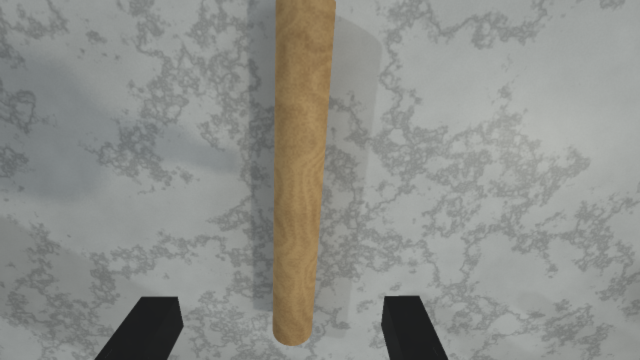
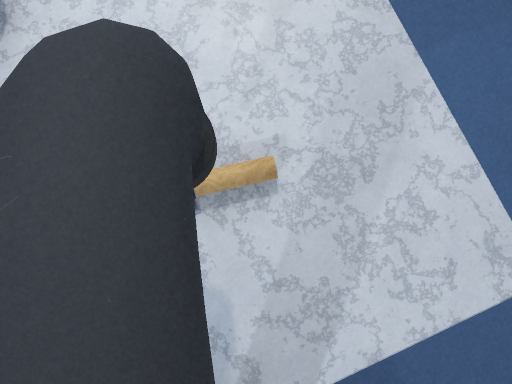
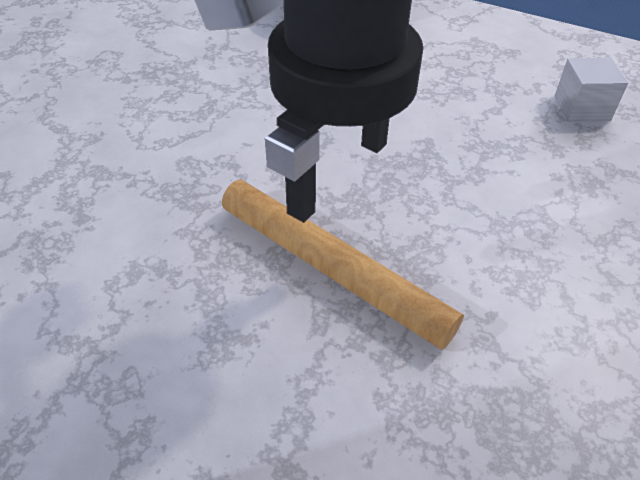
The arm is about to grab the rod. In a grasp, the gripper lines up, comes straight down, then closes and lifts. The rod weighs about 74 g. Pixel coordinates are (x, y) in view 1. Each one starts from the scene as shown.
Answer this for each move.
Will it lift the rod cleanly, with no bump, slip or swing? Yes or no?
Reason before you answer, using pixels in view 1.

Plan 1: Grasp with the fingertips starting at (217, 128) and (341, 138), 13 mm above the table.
Way in: clear.
The fingers overlap it by 15 mm from their tips.
Width at the pads: 28 mm
Once gripped, the pads press on it about 5° from head-on.
Weight: about 74 g
Center of mass: (297, 199), 38 mm horizontally from the middle of where it's gripped
The pads can hold that.
Answer: Yes

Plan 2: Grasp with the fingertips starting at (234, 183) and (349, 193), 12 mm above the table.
Way in: clear.
The fingers overlap it by 16 mm from their tips.
Width at the pads: 27 mm
Once gripped, the pads press on it head-on.
Weight: about 74 g
Center of mass: (297, 199), 6 mm horizontally from the middle of where it's gripped
The pads can hold that.
Answer: Yes

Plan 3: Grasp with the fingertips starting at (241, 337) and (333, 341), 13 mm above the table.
Way in: clear.
Between the pads: nothing. They close 5 mm to the side of it.
Answer: No

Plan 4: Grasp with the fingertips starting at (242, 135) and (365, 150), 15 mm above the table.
Way in: clear.
The fingers overlap it by 13 mm from their tips.
Width at the pads: 27 mm
Once gripped, the pads press on it about 15° from head-on.
Weight: about 74 g
Center of mass: (297, 199), 34 mm horizontally from the middle of where it's gripped
The pads can hold that.
Answer: Yes

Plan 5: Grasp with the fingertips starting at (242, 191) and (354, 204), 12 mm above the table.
Way in: clear.
The fingers overlap it by 16 mm from their tips.
Width at the pads: 28 mm
Once gripped, the pads press on it head-on.
Weight: about 74 g
Center of mass: (297, 199), 1 mm horizontally from the middle of where it's gripped
The pads can hold that.
Answer: Yes
